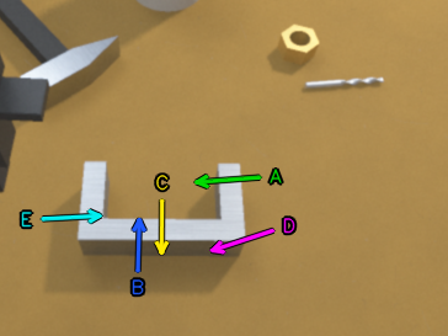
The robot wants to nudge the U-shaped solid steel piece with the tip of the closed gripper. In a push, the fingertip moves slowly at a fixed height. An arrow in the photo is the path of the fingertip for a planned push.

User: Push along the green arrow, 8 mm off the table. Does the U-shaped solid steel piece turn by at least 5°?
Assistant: Yes.
